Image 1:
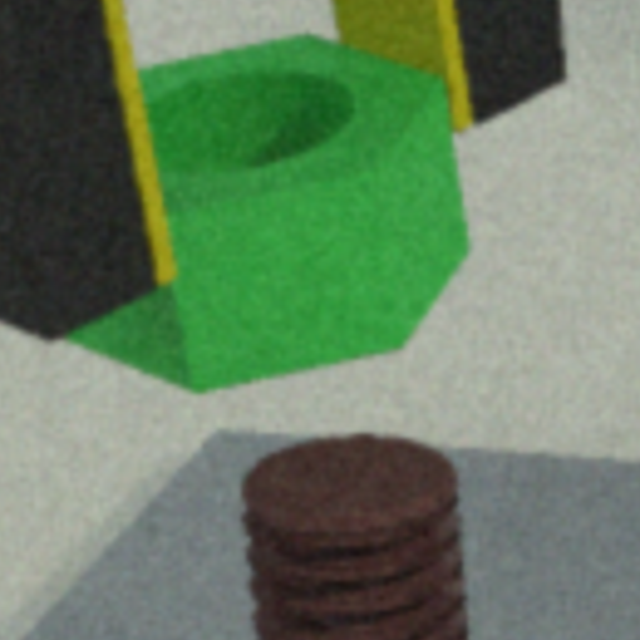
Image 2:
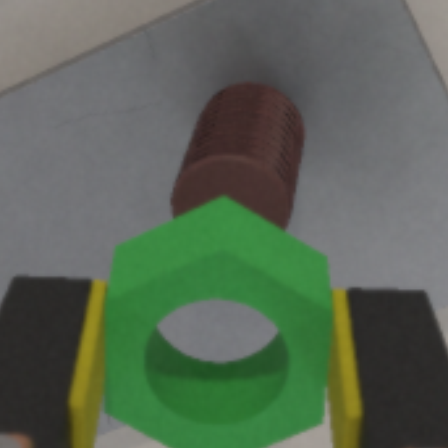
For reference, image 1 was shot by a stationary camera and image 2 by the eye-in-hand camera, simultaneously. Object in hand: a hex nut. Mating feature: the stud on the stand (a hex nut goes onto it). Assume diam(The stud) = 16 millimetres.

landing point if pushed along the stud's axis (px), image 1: (282,450)
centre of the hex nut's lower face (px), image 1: (268,298)
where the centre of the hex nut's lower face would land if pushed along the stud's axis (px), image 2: (229,259)
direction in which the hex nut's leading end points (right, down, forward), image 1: [0.12, 0.83, 0.55]
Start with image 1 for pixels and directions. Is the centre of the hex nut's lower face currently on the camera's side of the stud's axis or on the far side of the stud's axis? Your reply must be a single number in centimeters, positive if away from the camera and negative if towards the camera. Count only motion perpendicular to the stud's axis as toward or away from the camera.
0.53
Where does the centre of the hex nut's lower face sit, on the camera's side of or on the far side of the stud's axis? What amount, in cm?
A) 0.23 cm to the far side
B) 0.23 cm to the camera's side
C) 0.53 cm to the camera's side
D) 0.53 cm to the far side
D
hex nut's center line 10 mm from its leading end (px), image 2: (216,346)
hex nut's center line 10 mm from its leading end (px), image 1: (244,169)
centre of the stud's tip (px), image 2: (229,211)
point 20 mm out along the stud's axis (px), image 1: (324,207)
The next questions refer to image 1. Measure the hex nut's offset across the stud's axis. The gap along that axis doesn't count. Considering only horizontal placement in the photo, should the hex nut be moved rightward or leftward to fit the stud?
It should be moved rightward.
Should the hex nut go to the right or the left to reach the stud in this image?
The right
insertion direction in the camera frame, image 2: [0.14, -0.41, 0.90]
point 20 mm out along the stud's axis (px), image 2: (209,287)
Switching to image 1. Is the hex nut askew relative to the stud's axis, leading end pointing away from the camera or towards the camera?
away
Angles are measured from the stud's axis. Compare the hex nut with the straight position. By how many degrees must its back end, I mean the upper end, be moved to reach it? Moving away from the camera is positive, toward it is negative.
+4.0°
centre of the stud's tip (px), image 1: (347,474)
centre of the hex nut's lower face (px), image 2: (218,303)
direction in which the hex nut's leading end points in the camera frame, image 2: [0.03, -0.41, 0.91]
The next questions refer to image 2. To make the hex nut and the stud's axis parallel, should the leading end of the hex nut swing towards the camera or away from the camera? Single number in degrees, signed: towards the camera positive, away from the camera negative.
1.4
